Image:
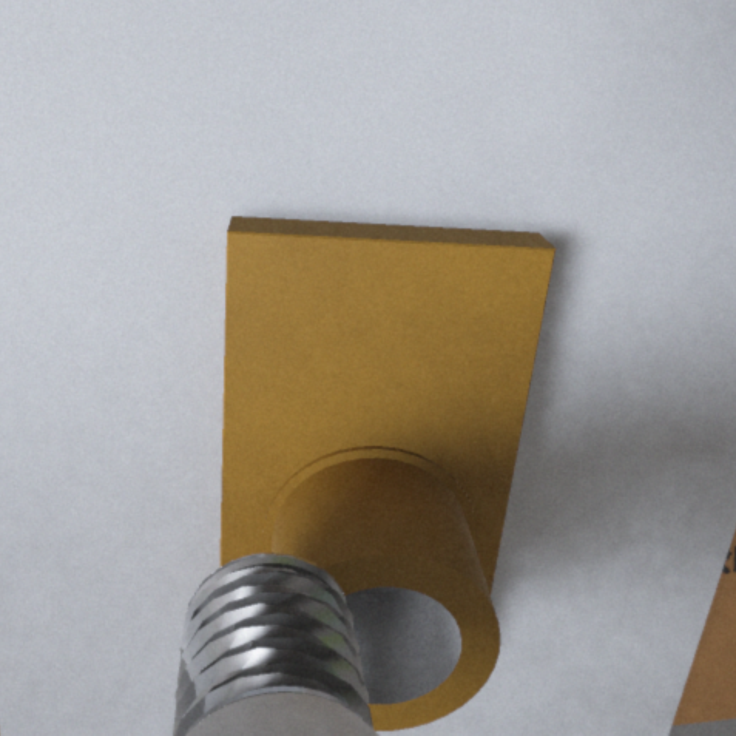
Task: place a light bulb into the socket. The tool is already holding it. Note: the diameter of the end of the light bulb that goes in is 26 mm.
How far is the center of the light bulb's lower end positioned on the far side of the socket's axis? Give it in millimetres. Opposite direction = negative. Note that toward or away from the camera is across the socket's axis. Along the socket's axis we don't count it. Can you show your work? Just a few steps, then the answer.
Leading end at [267, 618], socket at [383, 648]
Gap along the axis ≈ 9.3 mm
Pushed straight in, it lands at [269, 574]
Its miss has a component of 78.0 px toward the camera
Scale that way ≈ 4.56 px/mm
Offset = 78.0 / 4.56 = 17.1 mm
=> -17.1

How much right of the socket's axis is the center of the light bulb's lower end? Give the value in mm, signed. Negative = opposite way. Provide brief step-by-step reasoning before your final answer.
Leading end at [267, 618], socket at [383, 648]
Gap along the axis ≈ 9.3 mm
Pushed straight in, it lands at [269, 574]
Its miss has a component of 110.5 px left
Scale that way ≈ 5.89 px/mm
Offset = 110.5 / 5.89 = 18.8 mm
=> -18.8

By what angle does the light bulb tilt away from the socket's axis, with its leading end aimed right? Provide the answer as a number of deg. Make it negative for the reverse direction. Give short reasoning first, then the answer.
Leading end at [267, 618]
10 mm back along its center line: [270, 671]
If it were straight, that would be at [264, 675]
The difference has a component of 6.4 px right
At about 7.09 px/mm, that's 6.4 / 7.09 = 0.9 mm
Its back end leans asin(0.9 / 10) = 5° that way, so its leading end points left
=> -5

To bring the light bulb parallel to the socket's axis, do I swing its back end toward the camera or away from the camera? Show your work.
If it were straight, the light bulb would be seen about 46° from end-on
It's seen about 42° from end-on
Its back end leans 46 - 42 = 4° toward the camera, so its leading end points away from the camera
=> Away

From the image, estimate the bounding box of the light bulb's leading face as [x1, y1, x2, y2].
[190, 554, 342, 679]

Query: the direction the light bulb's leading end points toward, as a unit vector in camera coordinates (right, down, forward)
[-0.09, -0.28, 0.96]

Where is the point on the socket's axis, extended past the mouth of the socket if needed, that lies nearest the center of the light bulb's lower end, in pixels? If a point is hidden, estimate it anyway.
[389, 695]
